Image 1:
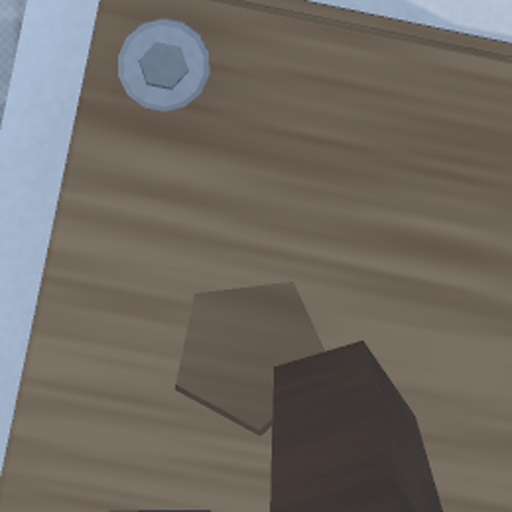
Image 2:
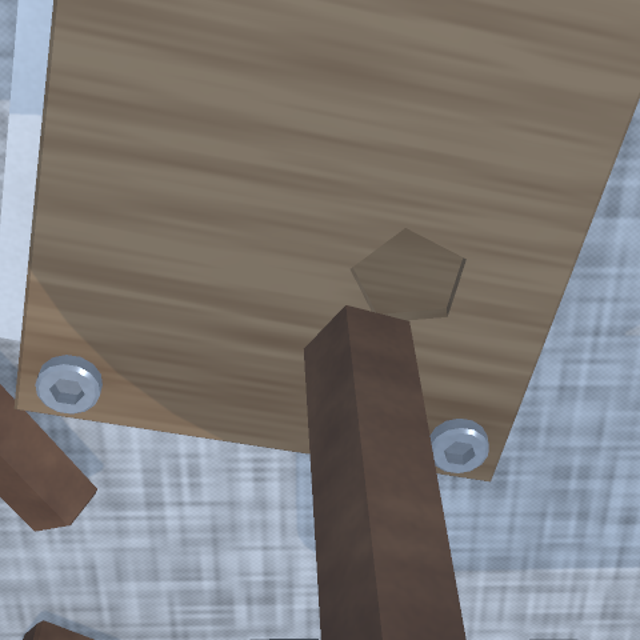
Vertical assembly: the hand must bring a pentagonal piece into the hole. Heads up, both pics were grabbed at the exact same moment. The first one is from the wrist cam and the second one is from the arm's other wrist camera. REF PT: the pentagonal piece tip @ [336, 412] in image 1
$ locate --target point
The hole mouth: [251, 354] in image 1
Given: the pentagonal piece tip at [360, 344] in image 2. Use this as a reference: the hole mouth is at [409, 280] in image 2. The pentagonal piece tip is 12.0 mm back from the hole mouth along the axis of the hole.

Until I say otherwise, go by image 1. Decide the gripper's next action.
Swing the pentagonal piece's back end 2° right and 3° away from the camera, pivoting on its leading end. Roll it 10° clockwise, as seen from its back end. Shift the pentagonal piece 5.0 mm left and 1.8 mm toward the camera. Then guide it straight in.

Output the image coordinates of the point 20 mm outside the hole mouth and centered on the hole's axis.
[262, 440]

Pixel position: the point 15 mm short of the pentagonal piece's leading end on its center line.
[344, 478]

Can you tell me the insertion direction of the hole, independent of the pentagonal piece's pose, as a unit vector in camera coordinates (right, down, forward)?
[-0.08, -0.06, 1.00]

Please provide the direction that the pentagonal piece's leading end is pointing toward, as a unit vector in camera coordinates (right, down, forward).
[-0.03, -0.01, 1.00]

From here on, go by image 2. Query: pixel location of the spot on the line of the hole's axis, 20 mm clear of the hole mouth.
[422, 406]

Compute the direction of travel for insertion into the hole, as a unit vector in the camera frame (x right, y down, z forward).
[-0.05, -0.55, 0.83]

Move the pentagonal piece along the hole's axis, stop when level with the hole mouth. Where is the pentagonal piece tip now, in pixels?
[357, 273]

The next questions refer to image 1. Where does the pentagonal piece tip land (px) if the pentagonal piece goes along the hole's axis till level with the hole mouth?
[322, 363]
